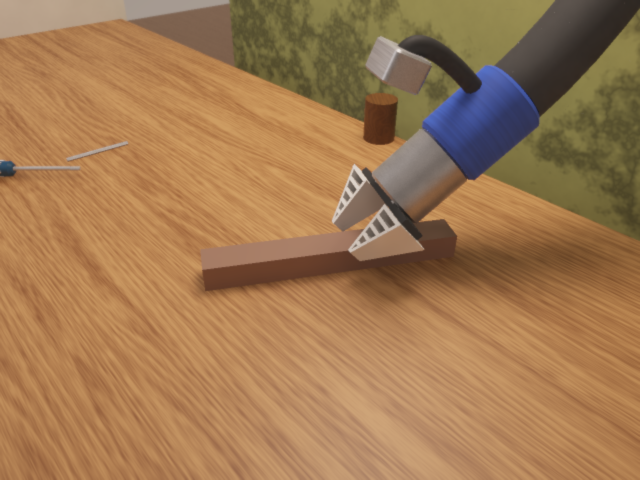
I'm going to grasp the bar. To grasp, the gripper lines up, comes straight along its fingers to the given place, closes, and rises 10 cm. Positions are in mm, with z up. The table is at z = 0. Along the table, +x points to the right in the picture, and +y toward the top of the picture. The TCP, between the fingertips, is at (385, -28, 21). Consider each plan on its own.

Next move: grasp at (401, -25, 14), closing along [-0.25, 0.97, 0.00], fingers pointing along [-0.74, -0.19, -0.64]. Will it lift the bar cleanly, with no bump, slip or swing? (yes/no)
yes

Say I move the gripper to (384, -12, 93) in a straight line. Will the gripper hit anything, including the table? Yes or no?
No

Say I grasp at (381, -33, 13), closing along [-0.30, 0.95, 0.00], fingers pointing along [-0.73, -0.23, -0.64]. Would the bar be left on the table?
No
